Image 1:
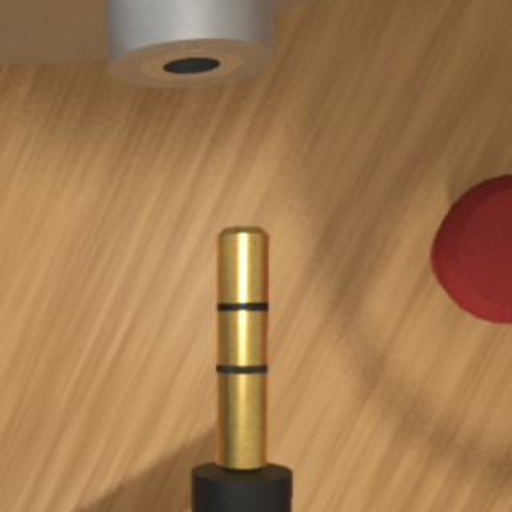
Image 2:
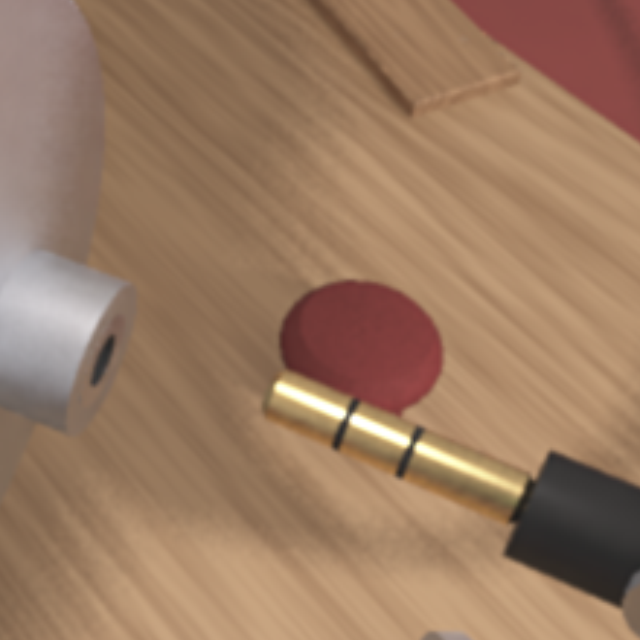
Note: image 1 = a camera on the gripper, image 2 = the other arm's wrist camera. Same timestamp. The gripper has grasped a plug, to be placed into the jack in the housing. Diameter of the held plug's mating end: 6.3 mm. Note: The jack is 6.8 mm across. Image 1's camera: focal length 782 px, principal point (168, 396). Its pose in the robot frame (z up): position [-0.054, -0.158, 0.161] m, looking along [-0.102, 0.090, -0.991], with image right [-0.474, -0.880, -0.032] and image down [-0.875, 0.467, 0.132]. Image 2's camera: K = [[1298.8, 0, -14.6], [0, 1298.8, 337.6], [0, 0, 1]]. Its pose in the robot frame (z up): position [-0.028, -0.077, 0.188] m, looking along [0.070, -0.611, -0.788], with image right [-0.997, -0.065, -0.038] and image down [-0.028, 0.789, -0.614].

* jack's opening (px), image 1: (191, 65)
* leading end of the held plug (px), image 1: (243, 228)
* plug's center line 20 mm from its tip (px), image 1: (242, 391)
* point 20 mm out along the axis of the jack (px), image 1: (200, 238)
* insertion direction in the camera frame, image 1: [-0.06, -0.99, -0.13]
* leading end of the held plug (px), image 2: (269, 391)
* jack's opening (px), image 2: (102, 360)
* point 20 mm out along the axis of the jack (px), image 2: (261, 424)
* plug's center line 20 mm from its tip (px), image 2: (436, 463)
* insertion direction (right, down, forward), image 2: [-0.88, -0.36, 0.32]
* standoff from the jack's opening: 19 mm
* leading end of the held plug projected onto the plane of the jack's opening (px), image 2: (121, 333)
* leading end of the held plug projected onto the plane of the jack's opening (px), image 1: (235, 64)
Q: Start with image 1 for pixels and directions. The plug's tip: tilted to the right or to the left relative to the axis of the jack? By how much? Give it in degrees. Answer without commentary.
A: 3.1° right
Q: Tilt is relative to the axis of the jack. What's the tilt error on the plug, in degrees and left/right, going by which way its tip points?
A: 3.1° right
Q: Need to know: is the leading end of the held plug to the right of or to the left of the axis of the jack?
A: right
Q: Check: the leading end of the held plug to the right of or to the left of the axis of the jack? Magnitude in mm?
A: 5 mm right
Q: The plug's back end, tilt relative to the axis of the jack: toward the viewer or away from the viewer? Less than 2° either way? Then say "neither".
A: neither
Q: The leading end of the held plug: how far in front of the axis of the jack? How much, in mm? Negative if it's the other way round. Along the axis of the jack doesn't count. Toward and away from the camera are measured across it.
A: -1
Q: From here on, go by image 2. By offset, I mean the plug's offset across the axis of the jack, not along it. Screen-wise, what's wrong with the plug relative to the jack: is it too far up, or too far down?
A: It's too far up on the screen.
